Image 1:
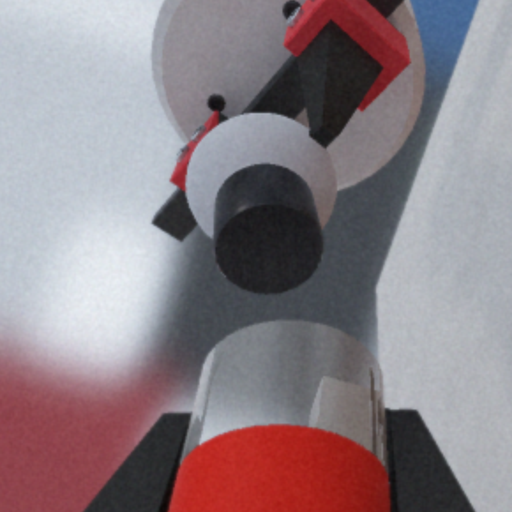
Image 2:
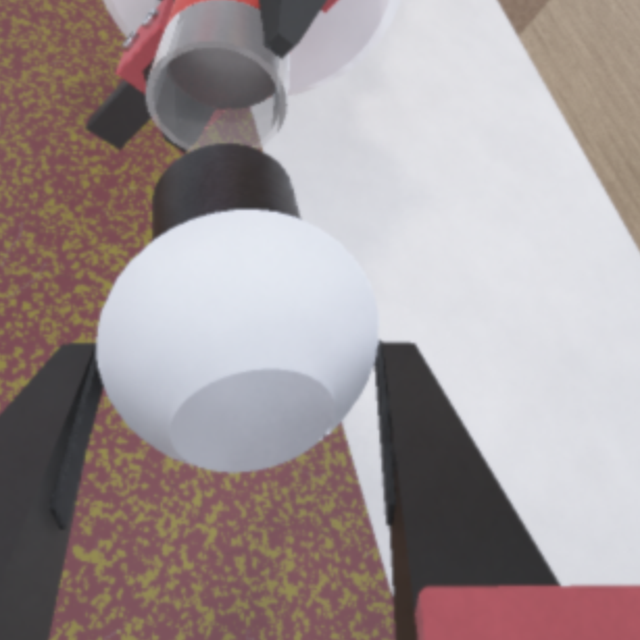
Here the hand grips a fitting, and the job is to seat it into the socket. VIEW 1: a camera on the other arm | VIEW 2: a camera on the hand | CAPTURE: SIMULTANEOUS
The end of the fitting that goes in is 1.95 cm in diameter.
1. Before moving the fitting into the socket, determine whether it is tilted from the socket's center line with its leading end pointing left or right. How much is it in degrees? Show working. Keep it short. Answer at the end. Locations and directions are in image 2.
Leading end at [223, 197]
30 mm back along its center line: [246, 368]
If it were straight, that would be at [195, 381]
The difference has a component of 47.8 px right
At about 9.32 px/mm, that's 47.8 / 9.32 = 5.1 mm
Its tail end leans asin(5.1 / 30) = 10° that way, so its leading end points left
Answer: left, 10°
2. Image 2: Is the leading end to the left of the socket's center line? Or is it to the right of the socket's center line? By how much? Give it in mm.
right, 3.5 mm
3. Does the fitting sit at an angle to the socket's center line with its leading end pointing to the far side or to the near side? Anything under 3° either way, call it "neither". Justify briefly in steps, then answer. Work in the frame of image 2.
If it were straight, the fitting would be seen about 42° from end-on
It's seen about 38° from end-on
Its tail end leans 42 - 38 = 4° to the near side, so its leading end points to the far side
Answer: far side
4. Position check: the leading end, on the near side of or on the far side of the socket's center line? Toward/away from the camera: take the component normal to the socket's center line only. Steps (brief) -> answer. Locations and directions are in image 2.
Image 2: leading end at [223, 197], socket at [216, 102]
Image 1: leading end at [269, 251], socket at [293, 384]
Let g be the gap along the axis, d the offset away from image 2's camera, and s the offset to the right in image 2
s ≈ 3.5 mm
In image 2 it looks 12.9 mm out along the axis: 0.57 g + 0.82 d - 0.02 s = 12.9
In image 1 it looks 22.6 mm out along the axis: 0.77 g - 0.25 d - 0.58 s = 22.6
Solving: g = 30.3 mm, d = -5.2 mm
Answer: near side
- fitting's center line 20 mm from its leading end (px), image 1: [264, 199]
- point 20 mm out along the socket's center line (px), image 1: [302, 288]
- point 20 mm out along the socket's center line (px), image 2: [203, 174]
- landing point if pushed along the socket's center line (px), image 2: [241, 81]
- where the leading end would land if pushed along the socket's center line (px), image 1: [248, 386]
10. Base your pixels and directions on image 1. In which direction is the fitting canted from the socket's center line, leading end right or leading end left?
right
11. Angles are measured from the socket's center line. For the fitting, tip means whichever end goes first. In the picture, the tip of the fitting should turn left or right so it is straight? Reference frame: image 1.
left
